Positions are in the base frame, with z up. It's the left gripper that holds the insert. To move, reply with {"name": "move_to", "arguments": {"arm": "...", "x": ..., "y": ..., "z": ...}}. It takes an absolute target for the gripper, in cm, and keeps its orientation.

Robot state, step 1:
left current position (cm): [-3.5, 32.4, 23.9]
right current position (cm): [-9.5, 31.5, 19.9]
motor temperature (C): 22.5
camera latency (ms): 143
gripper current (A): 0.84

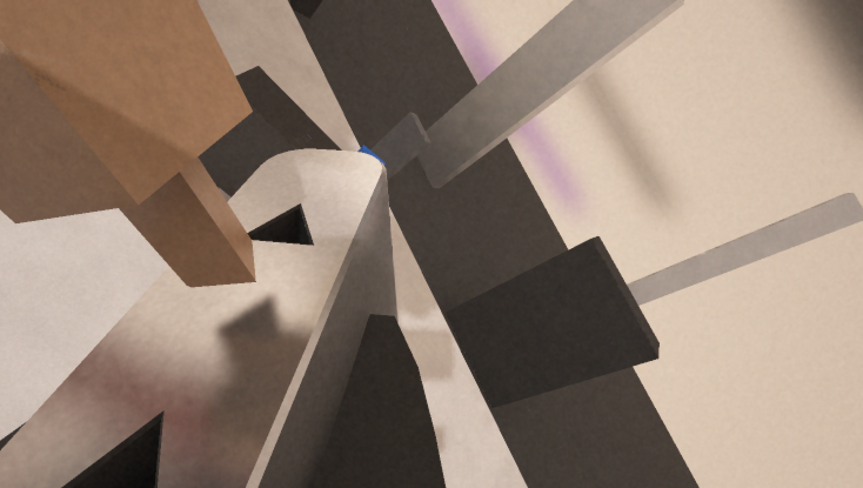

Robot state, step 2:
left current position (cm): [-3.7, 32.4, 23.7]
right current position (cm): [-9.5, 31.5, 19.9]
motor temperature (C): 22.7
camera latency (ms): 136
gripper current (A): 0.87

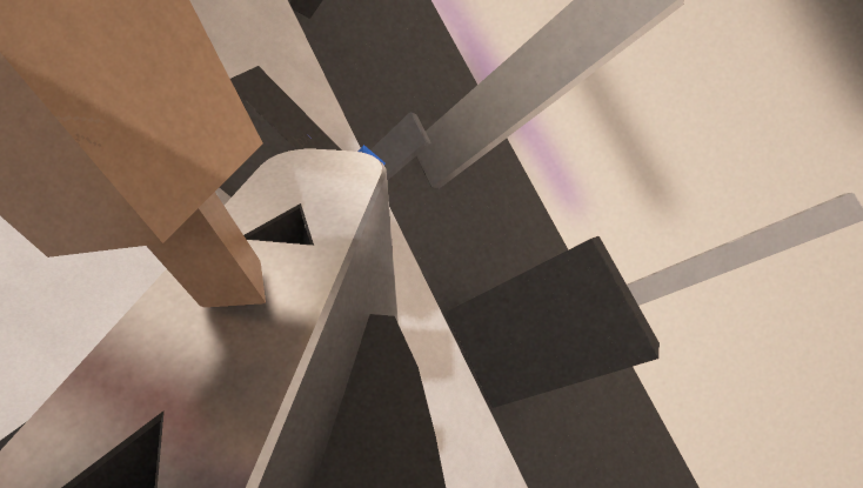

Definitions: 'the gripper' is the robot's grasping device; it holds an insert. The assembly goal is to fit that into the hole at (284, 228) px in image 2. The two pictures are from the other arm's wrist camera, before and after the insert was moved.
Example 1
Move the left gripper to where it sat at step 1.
{"name": "move_to", "arguments": {"arm": "left", "x": -3.5, "y": 32.4, "z": 23.9}}
